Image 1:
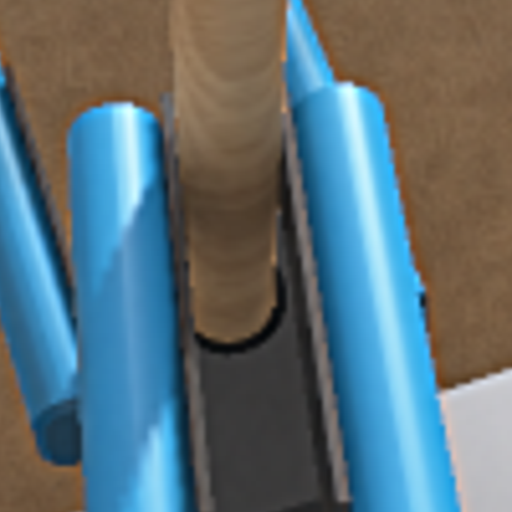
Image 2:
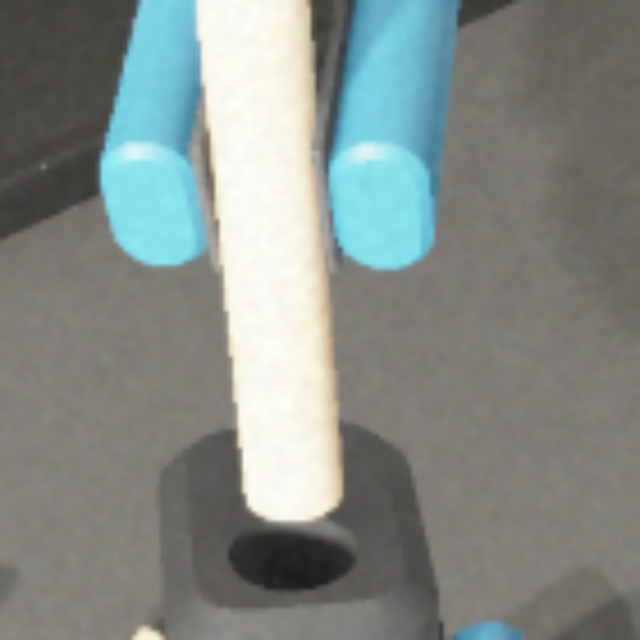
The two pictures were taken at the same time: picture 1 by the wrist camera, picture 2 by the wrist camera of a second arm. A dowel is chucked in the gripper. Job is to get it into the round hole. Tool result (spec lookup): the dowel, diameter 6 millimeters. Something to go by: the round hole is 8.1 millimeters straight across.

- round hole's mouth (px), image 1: [227, 297]
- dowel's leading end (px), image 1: [227, 298]
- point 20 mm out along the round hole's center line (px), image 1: [220, 175]
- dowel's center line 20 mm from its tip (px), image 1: [228, 171]
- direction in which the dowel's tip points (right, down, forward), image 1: [0.01, 0.54, 0.84]
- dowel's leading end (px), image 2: [294, 492]
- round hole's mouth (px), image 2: [293, 552]
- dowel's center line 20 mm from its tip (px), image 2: [270, 203]
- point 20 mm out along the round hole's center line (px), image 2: [277, 269]
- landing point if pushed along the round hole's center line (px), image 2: [297, 538]
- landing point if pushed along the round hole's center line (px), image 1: [228, 317]
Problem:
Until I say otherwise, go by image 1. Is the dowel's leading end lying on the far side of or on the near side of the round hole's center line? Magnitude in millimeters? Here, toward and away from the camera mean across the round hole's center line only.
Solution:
1 mm to the near side
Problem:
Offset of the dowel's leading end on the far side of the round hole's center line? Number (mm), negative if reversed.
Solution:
-1
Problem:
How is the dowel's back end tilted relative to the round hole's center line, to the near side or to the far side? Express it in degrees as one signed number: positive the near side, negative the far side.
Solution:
0
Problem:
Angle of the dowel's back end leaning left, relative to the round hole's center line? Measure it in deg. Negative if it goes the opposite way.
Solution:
-1
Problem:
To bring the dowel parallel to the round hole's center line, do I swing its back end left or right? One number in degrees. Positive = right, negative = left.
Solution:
-1
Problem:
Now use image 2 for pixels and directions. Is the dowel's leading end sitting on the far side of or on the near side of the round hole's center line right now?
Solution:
far side
